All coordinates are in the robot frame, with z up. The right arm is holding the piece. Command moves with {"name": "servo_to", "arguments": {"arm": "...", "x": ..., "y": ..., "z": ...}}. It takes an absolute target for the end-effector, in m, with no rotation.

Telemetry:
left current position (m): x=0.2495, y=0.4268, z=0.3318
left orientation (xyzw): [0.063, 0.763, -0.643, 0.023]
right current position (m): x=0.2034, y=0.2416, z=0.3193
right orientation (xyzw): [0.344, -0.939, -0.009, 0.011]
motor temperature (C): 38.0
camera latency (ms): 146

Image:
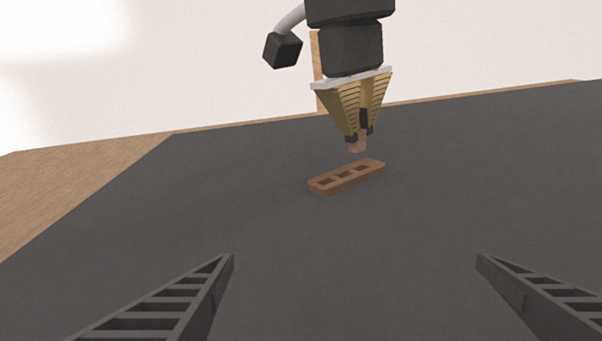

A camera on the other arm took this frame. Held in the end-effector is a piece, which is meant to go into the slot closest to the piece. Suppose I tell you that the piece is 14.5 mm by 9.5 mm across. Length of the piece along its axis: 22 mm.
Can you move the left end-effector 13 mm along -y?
{"name": "servo_to", "arguments": {"arm": "left", "x": 0.2495, "y": 0.4138, "z": 0.3318}}
